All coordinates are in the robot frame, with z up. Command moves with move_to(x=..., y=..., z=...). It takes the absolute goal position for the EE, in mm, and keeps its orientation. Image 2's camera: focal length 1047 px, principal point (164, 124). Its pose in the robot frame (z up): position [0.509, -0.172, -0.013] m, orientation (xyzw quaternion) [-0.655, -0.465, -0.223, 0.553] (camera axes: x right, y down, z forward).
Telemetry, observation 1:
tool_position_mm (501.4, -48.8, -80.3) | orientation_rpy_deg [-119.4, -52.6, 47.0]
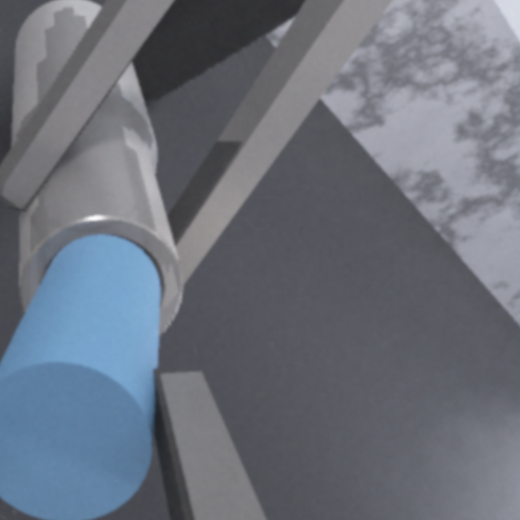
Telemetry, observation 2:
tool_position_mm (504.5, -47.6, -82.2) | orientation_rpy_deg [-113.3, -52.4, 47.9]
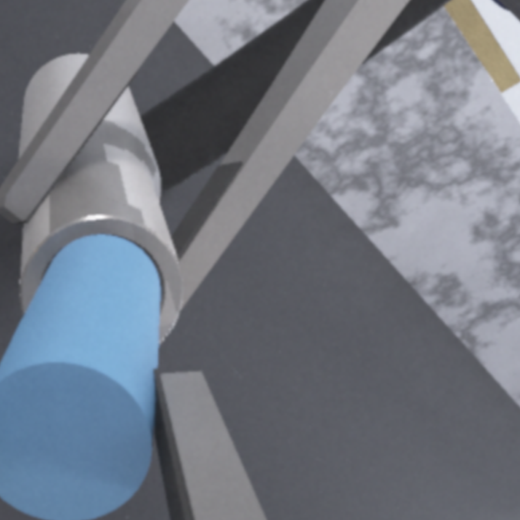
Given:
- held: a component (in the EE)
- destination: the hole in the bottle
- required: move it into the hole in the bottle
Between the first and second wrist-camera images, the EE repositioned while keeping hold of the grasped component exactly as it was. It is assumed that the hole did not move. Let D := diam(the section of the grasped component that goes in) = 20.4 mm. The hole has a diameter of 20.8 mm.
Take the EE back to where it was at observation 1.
move_to(x=501.4, y=-48.8, z=-80.3)

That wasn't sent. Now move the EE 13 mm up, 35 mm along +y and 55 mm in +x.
move_to(x=559.5, y=-12.6, z=-69.2)

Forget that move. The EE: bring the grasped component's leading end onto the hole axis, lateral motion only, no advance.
move_to(x=506.3, y=-47.0, z=-83.5)
